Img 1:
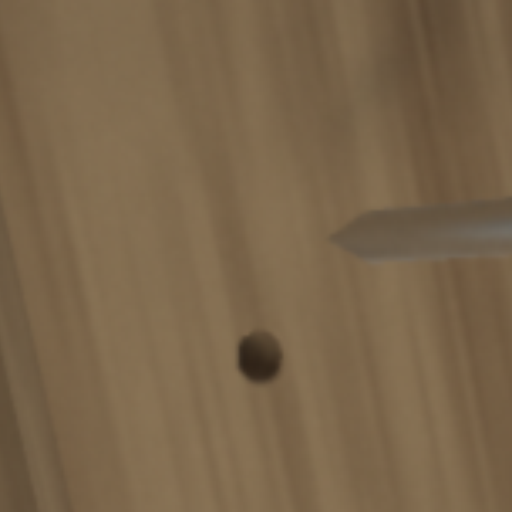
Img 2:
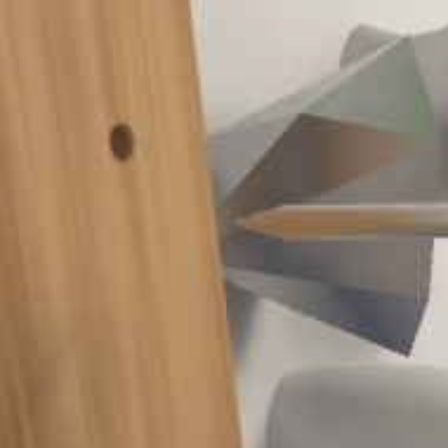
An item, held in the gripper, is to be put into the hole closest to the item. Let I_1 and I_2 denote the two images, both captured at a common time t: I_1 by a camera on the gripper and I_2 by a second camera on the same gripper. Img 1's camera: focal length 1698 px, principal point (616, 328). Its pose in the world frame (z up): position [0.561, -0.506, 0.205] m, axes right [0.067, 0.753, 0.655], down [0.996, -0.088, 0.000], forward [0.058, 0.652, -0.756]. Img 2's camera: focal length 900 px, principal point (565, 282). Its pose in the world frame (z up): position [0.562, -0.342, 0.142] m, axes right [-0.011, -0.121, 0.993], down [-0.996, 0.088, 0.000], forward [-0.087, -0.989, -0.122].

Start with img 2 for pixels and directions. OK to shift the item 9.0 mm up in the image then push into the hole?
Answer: Yes. It's already straight, so go ahead.
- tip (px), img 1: (332, 239)
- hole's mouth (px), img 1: (261, 355)
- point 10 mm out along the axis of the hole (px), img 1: (325, 357)
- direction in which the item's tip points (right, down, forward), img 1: [-0.65, 0.00, 0.76]
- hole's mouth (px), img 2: (123, 143)
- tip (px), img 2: (237, 222)
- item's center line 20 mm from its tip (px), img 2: (411, 221)
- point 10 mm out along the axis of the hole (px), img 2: (207, 141)
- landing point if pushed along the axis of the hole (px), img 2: (129, 223)
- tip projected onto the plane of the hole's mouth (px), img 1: (248, 245)
